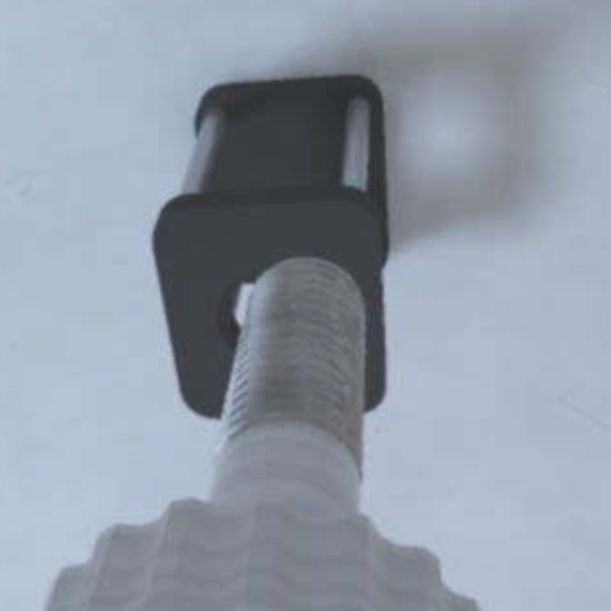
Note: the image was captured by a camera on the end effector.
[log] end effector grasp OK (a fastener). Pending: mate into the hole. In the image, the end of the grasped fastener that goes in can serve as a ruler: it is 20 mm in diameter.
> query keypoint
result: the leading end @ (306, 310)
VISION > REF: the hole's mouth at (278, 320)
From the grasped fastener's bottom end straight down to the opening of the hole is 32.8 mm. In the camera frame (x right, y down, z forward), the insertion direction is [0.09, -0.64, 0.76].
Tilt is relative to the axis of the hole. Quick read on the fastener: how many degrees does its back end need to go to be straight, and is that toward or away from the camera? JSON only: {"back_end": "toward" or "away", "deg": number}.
{"back_end": "away", "deg": 4}
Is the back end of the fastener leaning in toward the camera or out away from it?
toward
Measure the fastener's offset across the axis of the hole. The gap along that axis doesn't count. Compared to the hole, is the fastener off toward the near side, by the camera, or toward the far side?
Toward the near side, 24 mm.
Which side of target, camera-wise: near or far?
Near.
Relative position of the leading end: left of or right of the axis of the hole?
right
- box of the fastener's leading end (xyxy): [251, 260, 360, 358]
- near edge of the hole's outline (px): (284, 275)
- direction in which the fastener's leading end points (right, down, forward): [0.08, -0.58, 0.81]
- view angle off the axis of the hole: 33°
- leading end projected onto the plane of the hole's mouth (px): (317, 217)
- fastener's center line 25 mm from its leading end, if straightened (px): (294, 400)
